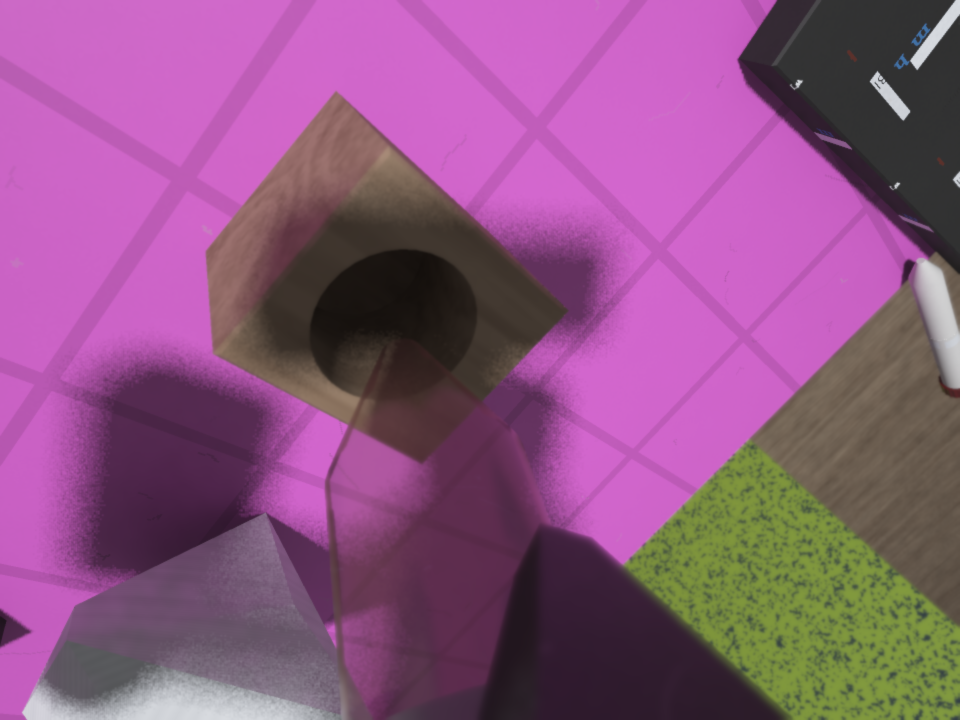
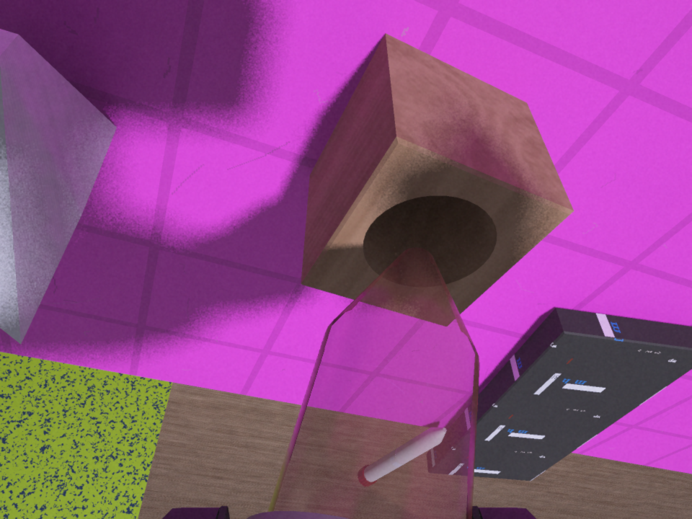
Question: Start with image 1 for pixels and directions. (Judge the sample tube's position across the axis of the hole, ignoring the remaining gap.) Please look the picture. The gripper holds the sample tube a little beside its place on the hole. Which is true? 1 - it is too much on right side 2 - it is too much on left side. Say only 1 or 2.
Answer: 2
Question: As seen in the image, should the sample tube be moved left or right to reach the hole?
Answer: Right
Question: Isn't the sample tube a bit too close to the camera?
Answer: No
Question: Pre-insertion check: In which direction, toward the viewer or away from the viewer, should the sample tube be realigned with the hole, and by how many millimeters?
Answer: Toward the viewer, 2 mm
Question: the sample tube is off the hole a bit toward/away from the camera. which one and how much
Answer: away, 2 mm
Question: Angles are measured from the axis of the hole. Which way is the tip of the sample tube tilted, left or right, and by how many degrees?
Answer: Right, 11 degrees
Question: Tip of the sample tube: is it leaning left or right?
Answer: Right.
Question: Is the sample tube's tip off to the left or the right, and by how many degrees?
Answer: The right, 11°
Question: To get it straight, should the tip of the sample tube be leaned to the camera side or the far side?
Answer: Lean it 8° to the far side.
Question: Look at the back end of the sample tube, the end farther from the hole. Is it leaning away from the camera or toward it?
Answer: Away
